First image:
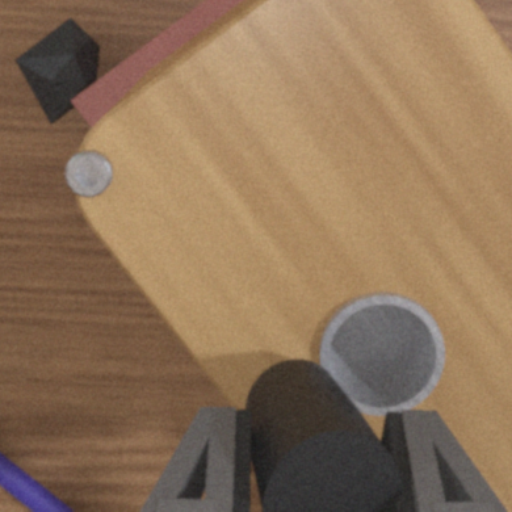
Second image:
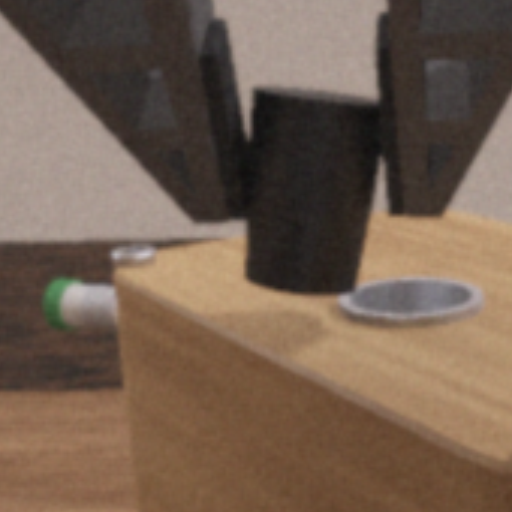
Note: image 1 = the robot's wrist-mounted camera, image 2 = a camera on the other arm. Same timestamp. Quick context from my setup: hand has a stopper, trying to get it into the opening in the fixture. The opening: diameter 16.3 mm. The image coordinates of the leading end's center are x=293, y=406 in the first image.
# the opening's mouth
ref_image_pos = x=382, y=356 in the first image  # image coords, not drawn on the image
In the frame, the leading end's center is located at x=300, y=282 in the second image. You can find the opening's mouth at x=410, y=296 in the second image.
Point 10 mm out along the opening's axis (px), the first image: x=393, y=390
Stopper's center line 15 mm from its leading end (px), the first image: x=316, y=461
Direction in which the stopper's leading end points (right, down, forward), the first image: [-0.19, -0.04, 0.98]
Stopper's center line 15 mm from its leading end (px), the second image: x=313, y=165
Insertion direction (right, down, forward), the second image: [0.04, 0.97, 0.25]
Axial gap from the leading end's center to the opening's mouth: 3.8 mm
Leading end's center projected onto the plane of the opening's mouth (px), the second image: x=302, y=311
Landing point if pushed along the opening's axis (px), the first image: x=291, y=393

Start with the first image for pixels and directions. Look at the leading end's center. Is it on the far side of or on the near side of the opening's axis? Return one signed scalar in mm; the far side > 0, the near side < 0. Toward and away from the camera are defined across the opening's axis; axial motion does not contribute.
+2.9

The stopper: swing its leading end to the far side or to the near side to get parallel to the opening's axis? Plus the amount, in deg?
1° to the near side

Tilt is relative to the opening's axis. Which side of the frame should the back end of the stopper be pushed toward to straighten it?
Left

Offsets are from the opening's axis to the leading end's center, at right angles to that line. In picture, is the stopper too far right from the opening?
No

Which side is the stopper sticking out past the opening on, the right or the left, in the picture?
left
